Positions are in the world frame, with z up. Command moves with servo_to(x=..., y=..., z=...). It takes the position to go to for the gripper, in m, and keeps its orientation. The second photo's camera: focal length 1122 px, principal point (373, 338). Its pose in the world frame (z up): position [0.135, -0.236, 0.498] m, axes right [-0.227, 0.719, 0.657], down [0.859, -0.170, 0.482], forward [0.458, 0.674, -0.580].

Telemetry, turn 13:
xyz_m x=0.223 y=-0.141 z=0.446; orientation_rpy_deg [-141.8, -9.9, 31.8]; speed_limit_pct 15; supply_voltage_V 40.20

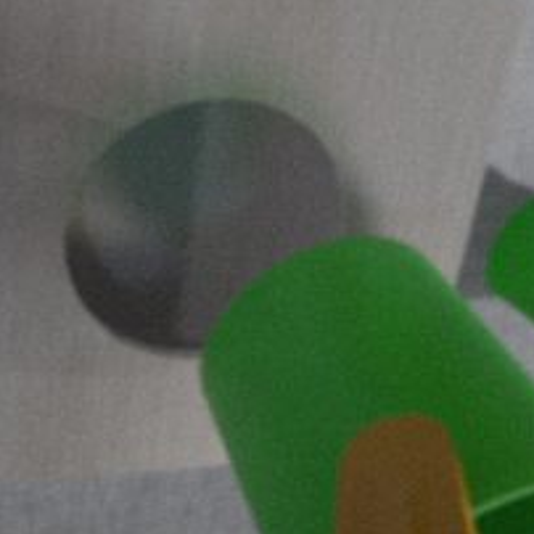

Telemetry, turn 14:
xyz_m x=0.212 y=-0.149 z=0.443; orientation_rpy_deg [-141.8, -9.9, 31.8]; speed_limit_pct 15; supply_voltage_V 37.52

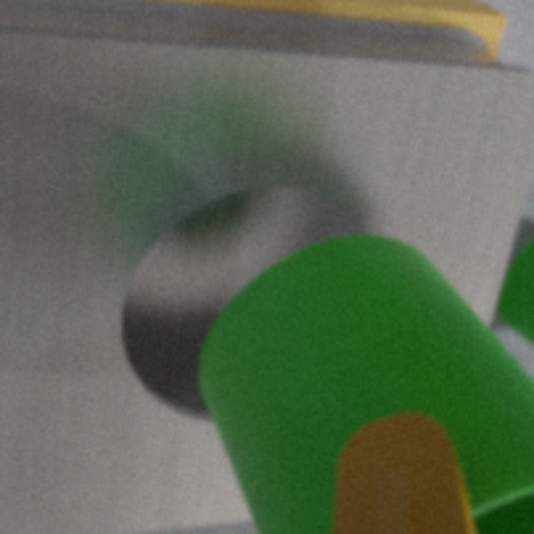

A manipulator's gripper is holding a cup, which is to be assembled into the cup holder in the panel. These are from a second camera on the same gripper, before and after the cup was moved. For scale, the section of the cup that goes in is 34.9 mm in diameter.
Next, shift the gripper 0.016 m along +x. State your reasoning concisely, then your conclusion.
Now at x=0.212 y=-0.149 z=0.443
Move by x=0.016 y=0.000 z=0.000
x: 0.212 + 0.016 = 0.228
y: -0.149 + 0.000 = -0.149
z: 0.443 + 0.000 = 0.443
Final answer: servo_to(x=0.228, y=-0.149, z=0.443)
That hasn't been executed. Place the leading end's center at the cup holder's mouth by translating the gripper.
servo_to(x=0.214, y=-0.150, z=0.430)
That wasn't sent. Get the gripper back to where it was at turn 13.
servo_to(x=0.223, y=-0.141, z=0.446)
